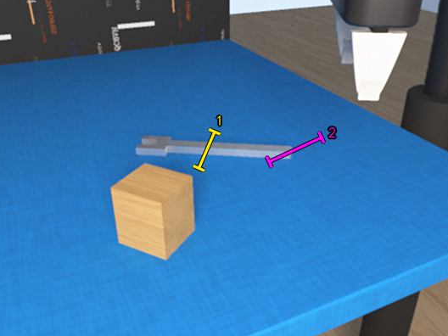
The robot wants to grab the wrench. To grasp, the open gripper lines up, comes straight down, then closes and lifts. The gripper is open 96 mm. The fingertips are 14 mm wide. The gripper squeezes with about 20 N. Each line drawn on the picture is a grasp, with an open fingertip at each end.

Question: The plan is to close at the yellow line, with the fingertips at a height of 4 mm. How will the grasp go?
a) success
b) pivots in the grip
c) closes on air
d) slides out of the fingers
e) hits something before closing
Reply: a
